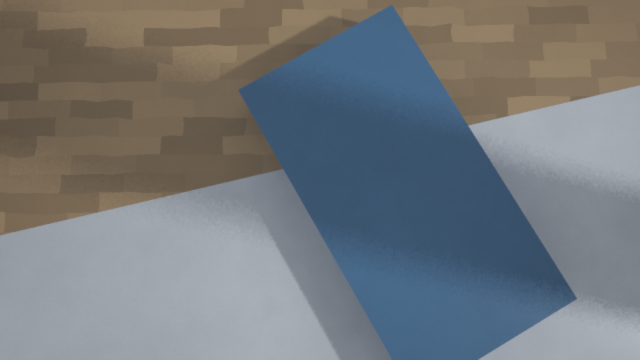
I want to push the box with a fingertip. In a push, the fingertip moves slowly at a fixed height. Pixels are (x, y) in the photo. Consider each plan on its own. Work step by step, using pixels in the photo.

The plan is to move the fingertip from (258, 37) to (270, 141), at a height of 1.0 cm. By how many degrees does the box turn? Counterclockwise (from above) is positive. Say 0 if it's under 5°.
Center of mass: (397, 193)
Looking along the push, its line passes 5.5 cm right of the center of mass.
Pushing on the right turns it counterclockwise.
Answer: 13

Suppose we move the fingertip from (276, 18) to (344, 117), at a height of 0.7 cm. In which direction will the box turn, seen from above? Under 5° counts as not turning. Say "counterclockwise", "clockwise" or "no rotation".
Center of mass: (397, 193)
The line of the push goes through the center of mass.
That leaves almost no lever to turn it.
Answer: no rotation

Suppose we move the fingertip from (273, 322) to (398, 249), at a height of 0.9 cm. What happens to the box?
Center of mass: (397, 193)
Looking along the push, its line passes 2.2 cm right of the center of mass.
Pushing on the right turns it counterclockwise.
Answer: It slides, and turns counterclockwise by about 15° (seen from above).
